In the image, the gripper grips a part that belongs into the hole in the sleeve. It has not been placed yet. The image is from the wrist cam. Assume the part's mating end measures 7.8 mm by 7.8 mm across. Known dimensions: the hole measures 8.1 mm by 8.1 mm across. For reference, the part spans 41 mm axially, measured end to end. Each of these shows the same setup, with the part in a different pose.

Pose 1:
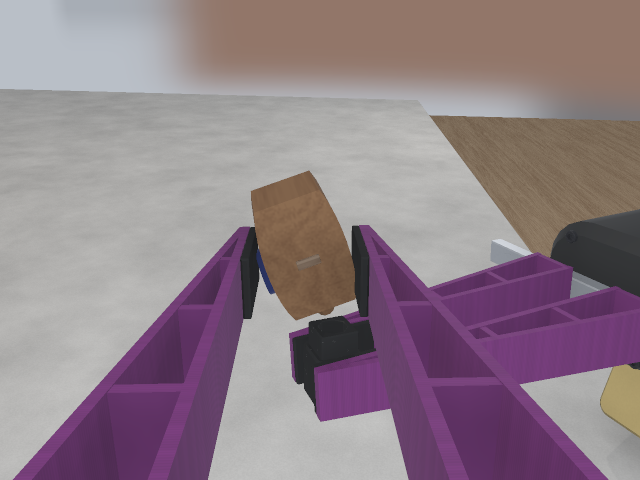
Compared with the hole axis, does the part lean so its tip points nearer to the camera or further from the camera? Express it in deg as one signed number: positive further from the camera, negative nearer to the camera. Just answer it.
8

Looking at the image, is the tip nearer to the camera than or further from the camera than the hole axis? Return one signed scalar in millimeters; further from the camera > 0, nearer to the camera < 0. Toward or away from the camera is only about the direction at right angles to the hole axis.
4.0

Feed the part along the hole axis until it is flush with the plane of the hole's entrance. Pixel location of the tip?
[326, 320]

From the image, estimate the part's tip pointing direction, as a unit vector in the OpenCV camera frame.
[0.30, 0.86, 0.42]

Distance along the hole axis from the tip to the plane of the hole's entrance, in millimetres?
3.0 mm

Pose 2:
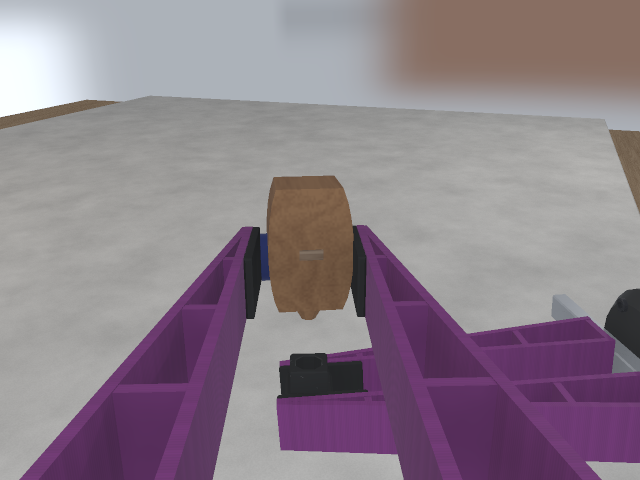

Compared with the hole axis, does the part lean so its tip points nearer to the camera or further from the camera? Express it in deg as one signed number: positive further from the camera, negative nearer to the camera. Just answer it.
0

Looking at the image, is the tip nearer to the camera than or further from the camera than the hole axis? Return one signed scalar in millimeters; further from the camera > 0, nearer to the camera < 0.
-2.7

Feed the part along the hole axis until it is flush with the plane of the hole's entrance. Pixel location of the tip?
[308, 366]

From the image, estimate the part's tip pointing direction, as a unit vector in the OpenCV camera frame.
[0.00, 0.96, 0.29]

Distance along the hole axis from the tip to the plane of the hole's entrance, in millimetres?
16.8 mm

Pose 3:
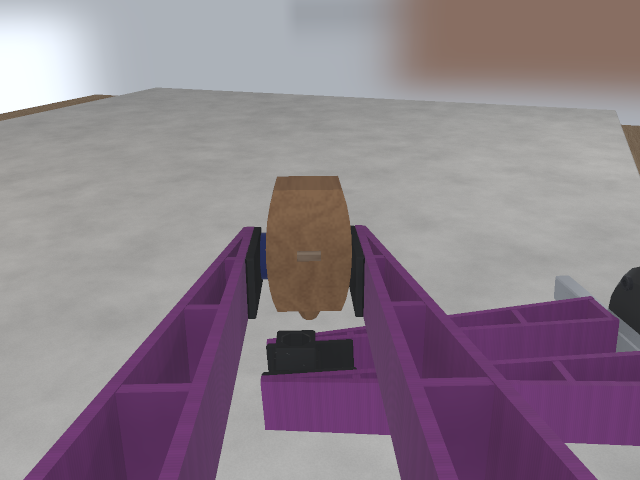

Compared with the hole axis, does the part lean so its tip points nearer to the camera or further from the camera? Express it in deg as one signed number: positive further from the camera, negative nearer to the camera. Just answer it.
0

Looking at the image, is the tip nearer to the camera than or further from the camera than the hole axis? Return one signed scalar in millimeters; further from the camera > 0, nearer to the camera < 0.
1.9

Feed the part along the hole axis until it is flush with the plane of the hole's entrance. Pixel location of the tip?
[309, 335]

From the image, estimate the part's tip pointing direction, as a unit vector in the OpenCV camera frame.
[0.00, 0.95, 0.31]

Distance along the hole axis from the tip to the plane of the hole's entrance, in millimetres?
6.3 mm

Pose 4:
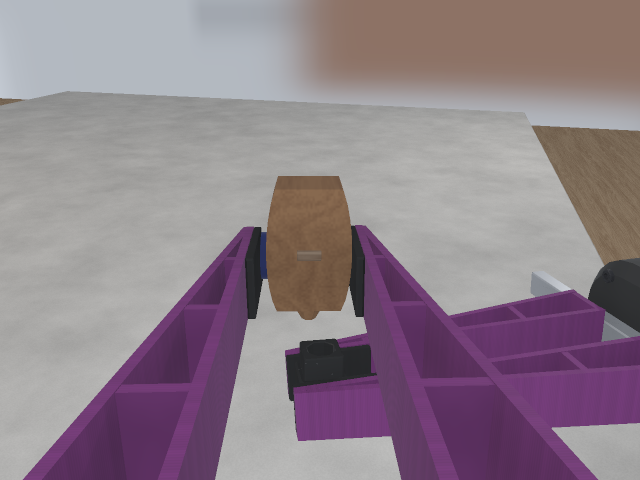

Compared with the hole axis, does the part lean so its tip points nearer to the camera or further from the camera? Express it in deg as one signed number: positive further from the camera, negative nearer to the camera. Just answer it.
0

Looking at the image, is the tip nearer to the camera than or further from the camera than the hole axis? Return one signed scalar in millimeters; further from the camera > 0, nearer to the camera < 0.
1.0

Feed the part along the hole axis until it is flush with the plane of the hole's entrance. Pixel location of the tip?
[308, 346]

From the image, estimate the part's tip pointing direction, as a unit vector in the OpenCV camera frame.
[-0.01, 0.95, 0.30]

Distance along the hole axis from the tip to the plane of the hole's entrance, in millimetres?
10.1 mm

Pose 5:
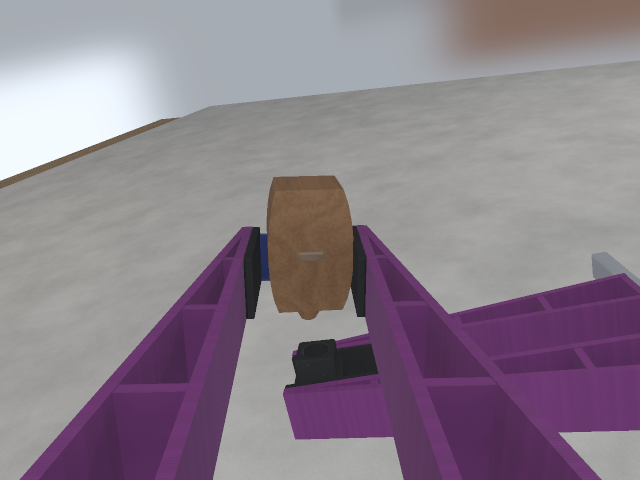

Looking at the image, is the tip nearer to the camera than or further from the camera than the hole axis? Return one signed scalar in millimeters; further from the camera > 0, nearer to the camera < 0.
-1.4

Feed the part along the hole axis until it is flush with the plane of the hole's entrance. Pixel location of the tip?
[314, 351]

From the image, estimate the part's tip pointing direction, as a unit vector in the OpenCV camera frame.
[0.00, 0.95, 0.31]

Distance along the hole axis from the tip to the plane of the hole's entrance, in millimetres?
12.0 mm

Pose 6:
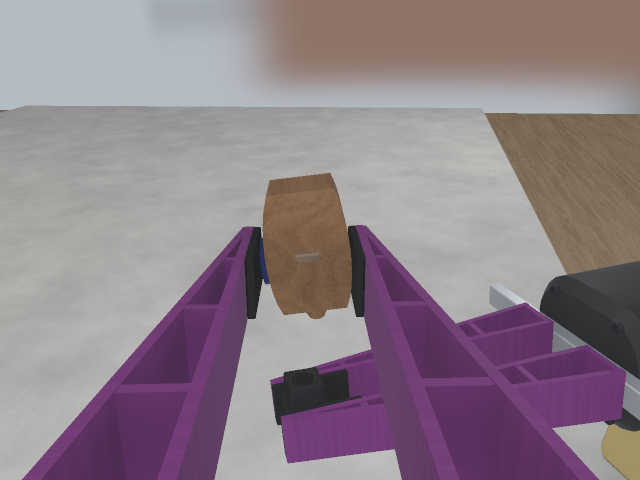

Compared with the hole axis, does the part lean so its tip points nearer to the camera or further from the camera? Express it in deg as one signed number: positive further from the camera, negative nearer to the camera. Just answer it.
1

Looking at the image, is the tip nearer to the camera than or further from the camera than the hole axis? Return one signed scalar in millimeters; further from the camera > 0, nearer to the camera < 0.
-11.5

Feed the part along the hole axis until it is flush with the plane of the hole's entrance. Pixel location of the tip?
[320, 397]

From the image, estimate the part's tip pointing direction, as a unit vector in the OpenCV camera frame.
[0.12, 0.94, 0.33]

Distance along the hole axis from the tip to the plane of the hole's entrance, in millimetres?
28.5 mm

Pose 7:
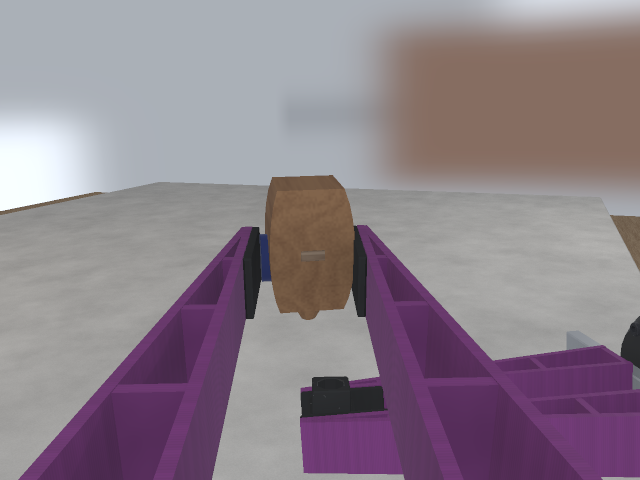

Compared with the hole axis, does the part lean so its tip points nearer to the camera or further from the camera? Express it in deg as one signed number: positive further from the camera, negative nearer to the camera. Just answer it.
10

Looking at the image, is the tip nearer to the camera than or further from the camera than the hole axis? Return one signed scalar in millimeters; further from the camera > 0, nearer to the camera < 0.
-5.7

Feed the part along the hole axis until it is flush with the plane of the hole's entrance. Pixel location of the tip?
[309, 391]

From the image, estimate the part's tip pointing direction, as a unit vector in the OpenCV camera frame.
[0.00, 0.95, 0.31]

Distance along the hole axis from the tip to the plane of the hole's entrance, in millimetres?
23.5 mm

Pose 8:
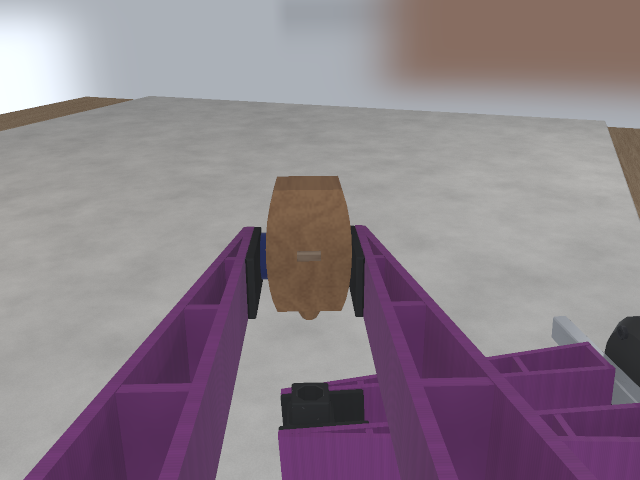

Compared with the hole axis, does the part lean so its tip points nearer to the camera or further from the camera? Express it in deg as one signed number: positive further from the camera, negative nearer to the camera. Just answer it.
0

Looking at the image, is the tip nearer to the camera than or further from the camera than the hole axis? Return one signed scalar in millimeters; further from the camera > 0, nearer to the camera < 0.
0.0

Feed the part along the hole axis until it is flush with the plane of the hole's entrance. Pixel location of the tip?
[310, 392]

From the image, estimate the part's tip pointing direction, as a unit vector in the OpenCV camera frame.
[0.00, 0.95, 0.31]

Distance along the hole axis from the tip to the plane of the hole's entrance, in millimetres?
26.2 mm
